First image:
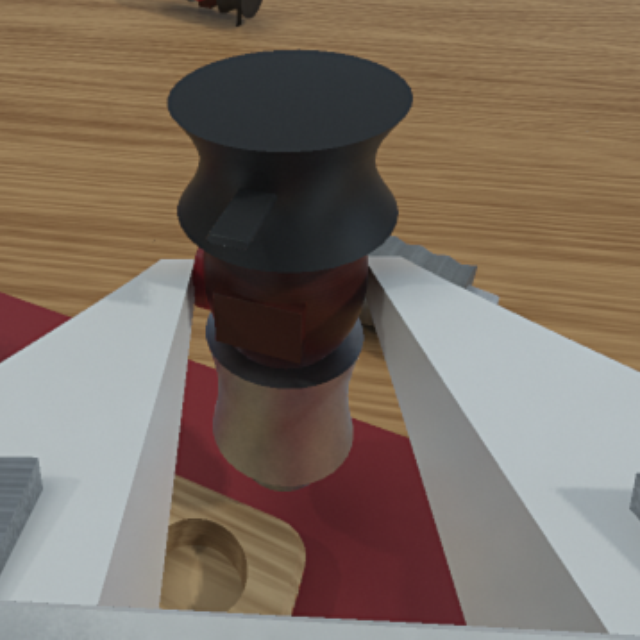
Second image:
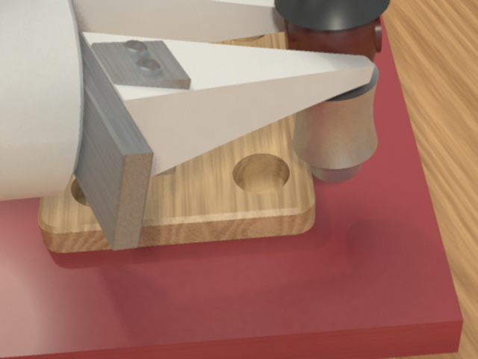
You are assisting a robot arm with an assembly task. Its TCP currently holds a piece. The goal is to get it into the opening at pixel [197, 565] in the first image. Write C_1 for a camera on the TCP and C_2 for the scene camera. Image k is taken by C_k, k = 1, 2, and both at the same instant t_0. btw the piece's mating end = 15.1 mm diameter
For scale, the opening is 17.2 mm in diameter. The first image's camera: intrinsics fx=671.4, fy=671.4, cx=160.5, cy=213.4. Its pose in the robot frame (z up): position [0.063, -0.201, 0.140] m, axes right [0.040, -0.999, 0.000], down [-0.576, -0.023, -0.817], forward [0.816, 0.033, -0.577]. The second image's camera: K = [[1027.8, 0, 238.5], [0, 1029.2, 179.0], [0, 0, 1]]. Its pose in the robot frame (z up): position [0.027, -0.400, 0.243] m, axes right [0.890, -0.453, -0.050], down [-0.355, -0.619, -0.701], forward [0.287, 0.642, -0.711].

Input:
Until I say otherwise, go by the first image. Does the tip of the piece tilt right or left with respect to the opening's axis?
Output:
right
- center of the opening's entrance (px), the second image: (261, 173)
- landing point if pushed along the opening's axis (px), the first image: (276, 481)

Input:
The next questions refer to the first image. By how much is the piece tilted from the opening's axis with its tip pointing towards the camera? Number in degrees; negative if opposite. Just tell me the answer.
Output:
0
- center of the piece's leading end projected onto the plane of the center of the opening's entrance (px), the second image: (334, 185)
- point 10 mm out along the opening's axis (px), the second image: (260, 149)
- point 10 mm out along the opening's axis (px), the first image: (198, 534)

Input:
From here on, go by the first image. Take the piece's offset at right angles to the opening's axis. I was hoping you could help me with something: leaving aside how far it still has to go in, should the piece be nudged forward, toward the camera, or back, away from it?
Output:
forward
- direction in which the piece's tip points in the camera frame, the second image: [0.08, 0.76, 0.64]

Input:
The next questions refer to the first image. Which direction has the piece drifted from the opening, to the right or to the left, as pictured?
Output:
It has drifted to the right.

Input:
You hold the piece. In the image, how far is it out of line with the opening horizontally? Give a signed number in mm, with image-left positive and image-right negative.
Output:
-12.2 mm
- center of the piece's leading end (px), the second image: (335, 166)
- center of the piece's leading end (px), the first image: (281, 456)

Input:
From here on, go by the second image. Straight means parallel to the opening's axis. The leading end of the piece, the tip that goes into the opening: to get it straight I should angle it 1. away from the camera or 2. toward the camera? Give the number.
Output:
1

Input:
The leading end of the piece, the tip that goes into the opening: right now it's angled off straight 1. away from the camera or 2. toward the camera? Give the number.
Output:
2
